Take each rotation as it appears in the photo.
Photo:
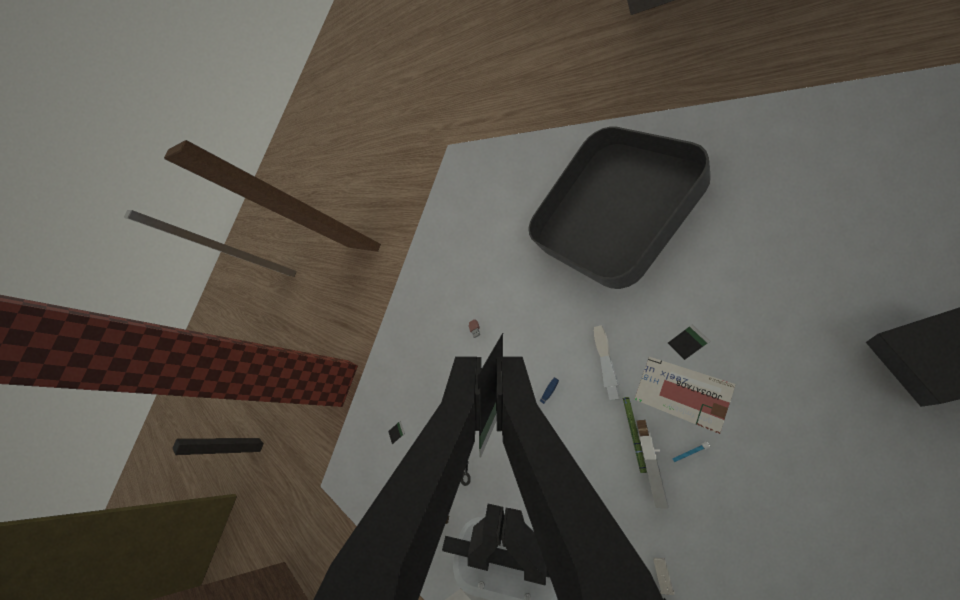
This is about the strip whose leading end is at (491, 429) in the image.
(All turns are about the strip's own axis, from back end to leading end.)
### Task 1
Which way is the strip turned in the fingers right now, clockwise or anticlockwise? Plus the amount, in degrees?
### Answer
19° clockwise
